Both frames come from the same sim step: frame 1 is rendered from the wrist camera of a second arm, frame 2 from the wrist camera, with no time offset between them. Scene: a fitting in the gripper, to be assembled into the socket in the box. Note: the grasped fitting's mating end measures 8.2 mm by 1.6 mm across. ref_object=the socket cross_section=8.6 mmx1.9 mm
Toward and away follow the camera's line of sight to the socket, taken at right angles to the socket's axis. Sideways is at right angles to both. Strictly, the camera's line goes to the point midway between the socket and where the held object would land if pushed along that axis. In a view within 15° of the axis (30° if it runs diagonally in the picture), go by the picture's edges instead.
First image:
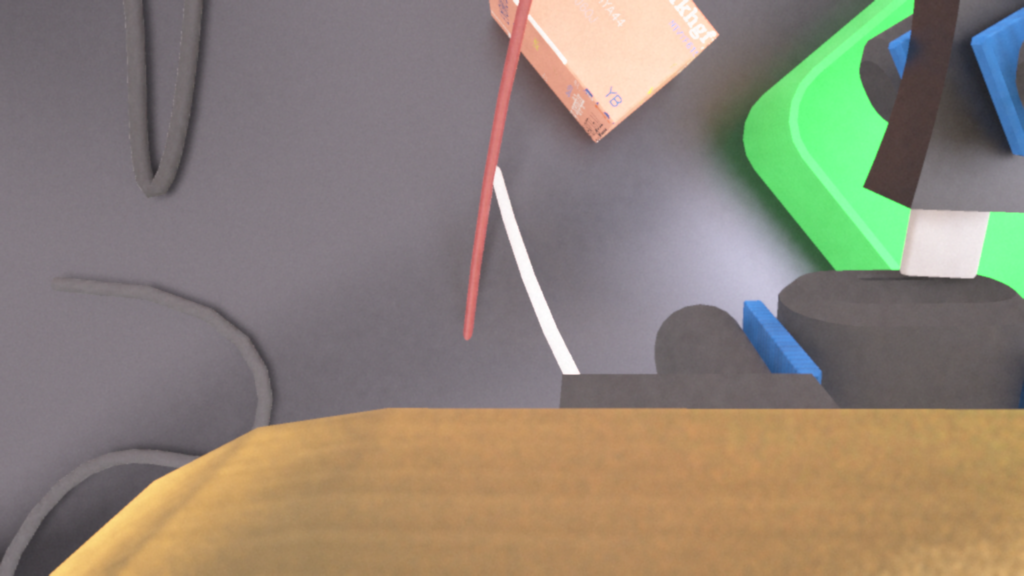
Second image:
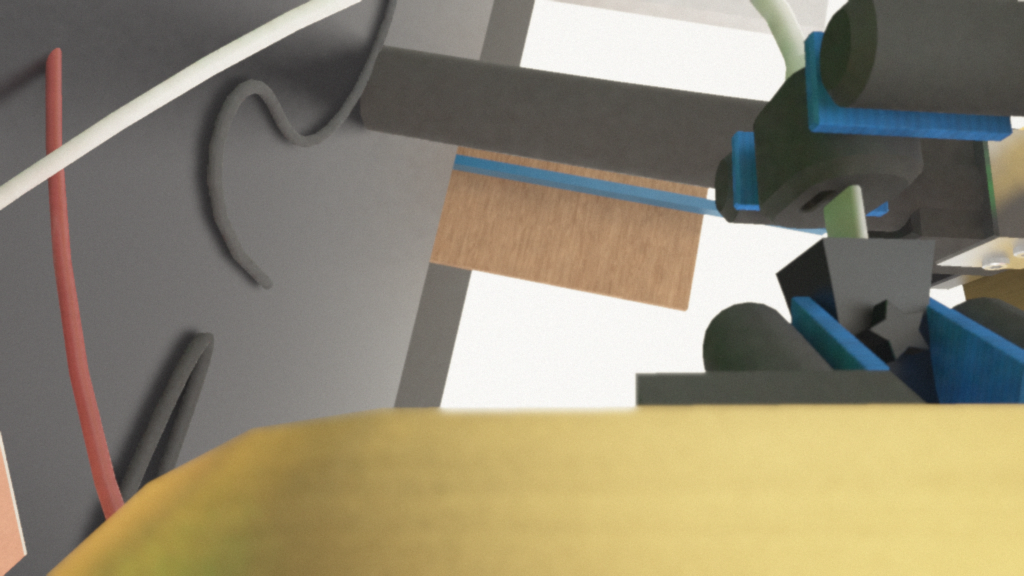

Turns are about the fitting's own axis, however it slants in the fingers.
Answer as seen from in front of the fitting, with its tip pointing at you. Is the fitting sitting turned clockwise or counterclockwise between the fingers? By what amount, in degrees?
9 degrees counterclockwise

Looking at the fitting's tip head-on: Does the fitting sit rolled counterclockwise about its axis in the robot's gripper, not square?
Yes

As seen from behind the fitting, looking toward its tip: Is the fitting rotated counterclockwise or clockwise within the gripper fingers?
Clockwise

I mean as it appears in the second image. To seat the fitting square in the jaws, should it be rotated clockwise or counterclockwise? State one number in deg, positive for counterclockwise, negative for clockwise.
9
